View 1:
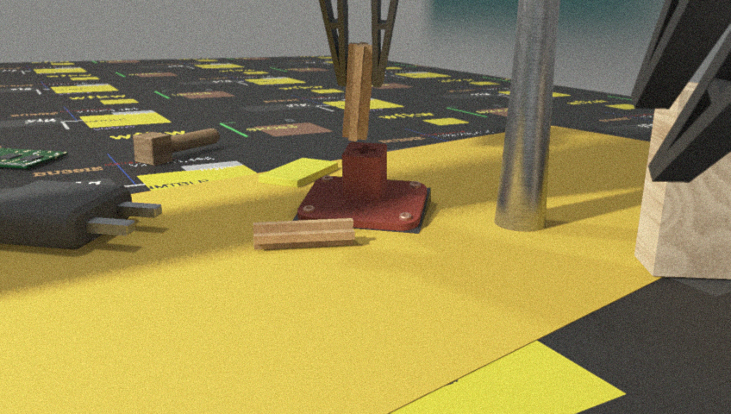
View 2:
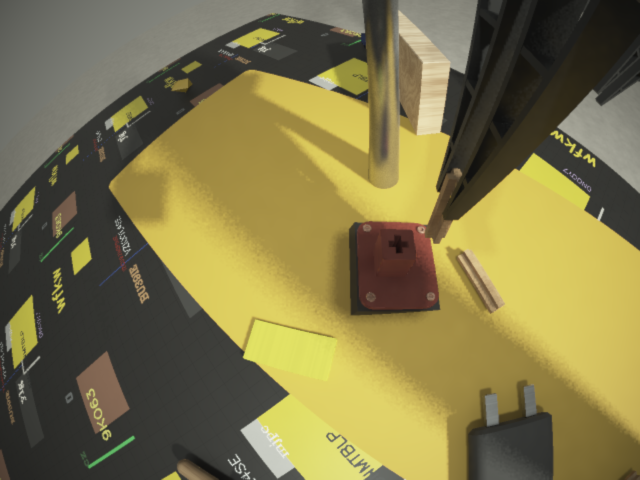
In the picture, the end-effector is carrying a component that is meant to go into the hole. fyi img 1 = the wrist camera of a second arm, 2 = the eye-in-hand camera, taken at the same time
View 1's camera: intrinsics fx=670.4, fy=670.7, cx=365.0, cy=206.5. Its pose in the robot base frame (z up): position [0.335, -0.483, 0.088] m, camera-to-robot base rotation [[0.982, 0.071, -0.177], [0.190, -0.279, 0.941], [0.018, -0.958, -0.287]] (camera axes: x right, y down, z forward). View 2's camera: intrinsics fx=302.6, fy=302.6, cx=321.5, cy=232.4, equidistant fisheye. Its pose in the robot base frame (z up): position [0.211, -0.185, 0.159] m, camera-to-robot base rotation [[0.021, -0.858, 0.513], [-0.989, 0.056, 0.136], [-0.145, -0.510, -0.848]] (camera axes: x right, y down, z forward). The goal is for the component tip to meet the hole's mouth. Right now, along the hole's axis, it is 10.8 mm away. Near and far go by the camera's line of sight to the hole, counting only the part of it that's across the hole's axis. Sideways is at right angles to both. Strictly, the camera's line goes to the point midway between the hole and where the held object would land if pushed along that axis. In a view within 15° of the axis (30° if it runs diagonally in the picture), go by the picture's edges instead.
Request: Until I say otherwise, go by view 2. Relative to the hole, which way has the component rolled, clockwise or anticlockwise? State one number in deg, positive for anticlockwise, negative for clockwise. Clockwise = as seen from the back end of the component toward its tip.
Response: 0
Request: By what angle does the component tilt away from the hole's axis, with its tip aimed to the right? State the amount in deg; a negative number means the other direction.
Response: 5
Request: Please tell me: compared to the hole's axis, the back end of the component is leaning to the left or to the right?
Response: left
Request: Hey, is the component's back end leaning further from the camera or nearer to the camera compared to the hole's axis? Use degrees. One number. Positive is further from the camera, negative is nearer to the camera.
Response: 3
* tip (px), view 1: [354, 137]
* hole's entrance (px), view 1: [364, 149]
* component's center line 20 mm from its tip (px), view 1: [358, 89]
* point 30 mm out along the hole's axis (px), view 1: [363, 81]
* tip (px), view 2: [434, 235]
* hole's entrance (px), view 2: [398, 243]
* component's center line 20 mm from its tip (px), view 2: [446, 207]
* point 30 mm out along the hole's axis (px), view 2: [415, 207]
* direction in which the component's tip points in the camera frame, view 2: [0.03, 0.59, 0.81]
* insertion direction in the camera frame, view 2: [-0.02, 0.51, 0.86]
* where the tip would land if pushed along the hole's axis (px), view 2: [427, 246]
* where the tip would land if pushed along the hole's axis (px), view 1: [355, 162]
